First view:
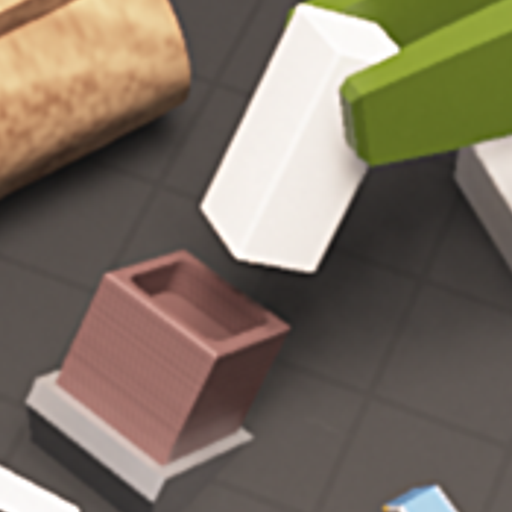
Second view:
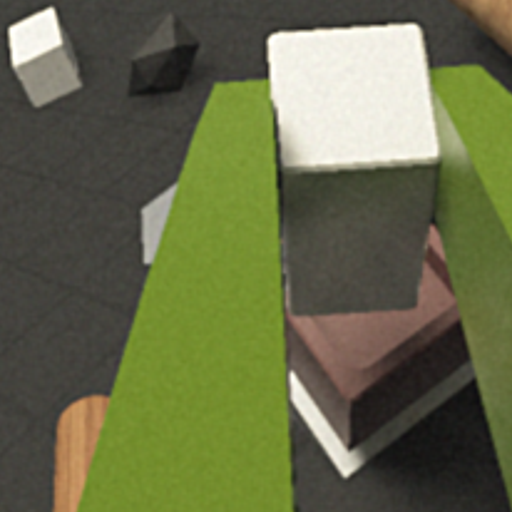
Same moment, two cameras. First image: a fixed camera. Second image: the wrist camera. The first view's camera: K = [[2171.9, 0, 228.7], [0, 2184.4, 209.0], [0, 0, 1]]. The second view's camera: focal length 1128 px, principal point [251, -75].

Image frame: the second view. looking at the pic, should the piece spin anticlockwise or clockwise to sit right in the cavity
anticlockwise
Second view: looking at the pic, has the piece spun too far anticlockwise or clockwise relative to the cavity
clockwise
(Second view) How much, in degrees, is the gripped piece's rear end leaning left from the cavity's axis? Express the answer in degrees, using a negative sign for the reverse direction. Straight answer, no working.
0
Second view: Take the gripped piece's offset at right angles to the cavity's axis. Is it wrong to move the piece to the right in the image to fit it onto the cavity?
No
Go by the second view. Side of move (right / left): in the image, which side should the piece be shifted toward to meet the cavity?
Right
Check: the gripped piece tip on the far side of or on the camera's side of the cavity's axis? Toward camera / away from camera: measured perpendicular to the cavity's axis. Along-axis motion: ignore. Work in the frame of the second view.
Camera's side
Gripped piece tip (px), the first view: [256, 240]
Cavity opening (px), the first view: [199, 299]
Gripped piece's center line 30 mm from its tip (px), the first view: [337, 79]
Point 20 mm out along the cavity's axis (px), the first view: [249, 196]
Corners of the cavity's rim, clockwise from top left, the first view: [124, 277], [186, 258], [273, 321], [213, 344]
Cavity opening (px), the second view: [367, 275]
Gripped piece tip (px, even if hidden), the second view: [346, 252]
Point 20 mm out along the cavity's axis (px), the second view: [370, 208]
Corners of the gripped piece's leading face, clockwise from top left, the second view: [284, 201], [398, 194], [414, 307], [291, 315]
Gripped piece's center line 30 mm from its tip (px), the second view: [350, 132]
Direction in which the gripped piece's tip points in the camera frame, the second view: [0.05, 0.63, 0.77]
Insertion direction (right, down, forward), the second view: [0.06, 0.64, 0.77]
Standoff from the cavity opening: 14.1 mm
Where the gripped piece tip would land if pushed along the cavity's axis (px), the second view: [345, 297]
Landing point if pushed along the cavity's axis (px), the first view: [221, 313]
